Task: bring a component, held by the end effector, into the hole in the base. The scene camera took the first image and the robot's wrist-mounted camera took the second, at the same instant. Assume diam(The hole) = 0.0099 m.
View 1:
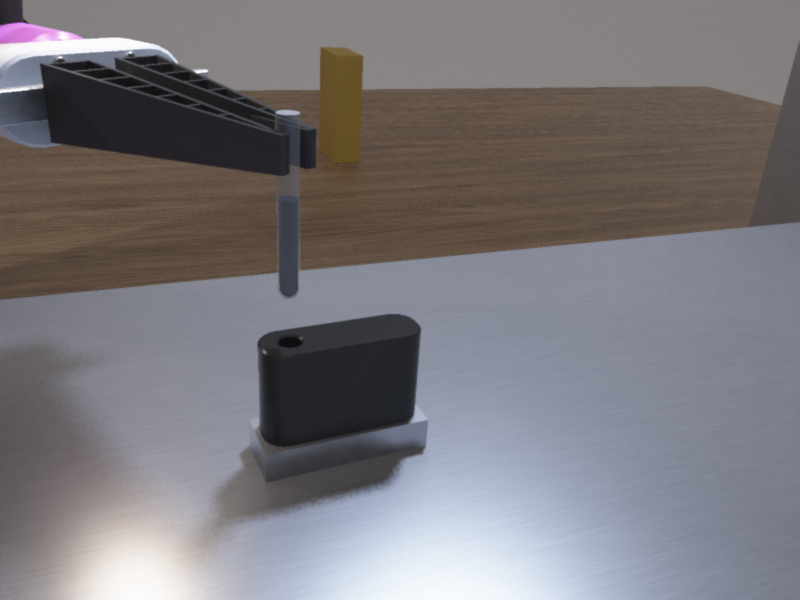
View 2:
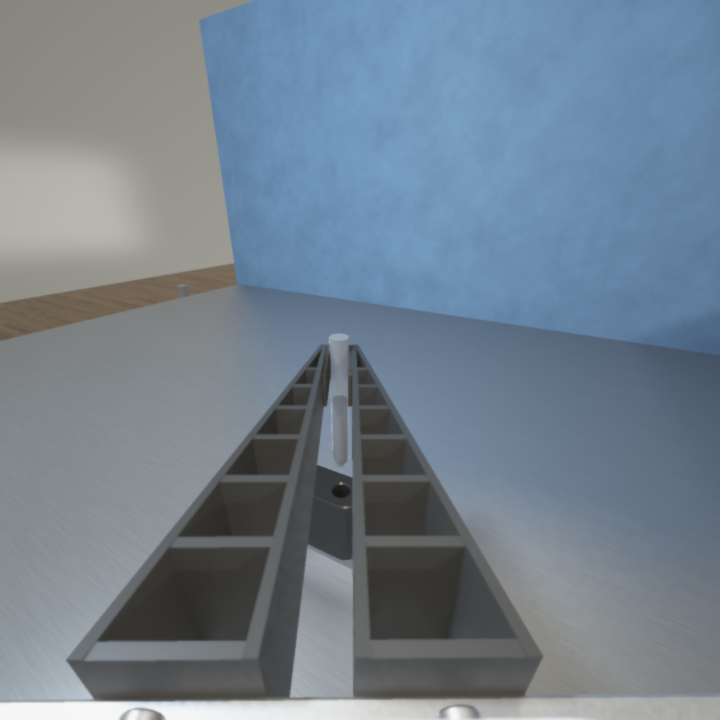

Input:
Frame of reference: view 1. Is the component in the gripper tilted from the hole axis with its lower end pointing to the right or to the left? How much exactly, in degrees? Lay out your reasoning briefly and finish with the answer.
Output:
Lower end at (288, 297)
50 mm back along its center line: (288, 175)
If it were straight, that would be at (288, 175)
The difference has a component of 0.0 px to the right
At about 2.73 px/mm, that's 0.0 / 2.73 = 0.0 mm
Its rear end leans asin(0.0 / 50) = 0° that way
Final answer: 0 degrees
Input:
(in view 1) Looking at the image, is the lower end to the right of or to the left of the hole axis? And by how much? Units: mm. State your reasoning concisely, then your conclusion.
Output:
Lower end at (288, 297), hole at (290, 341)
Gap along the axis ≈ 19.2 mm
Pushed straight in, it lands at (289, 340)
Its miss has a component of 1.2 px to the left
Scale that way ≈ 2.47 px/mm
Offset = 1.2 / 2.47 = 0.5 mm
Final answer: 0.5 mm left
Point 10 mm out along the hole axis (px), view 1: (290, 319)
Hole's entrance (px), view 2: (341, 490)
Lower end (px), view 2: (340, 464)
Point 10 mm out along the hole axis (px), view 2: (341, 476)
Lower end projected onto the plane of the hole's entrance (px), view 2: (341, 491)
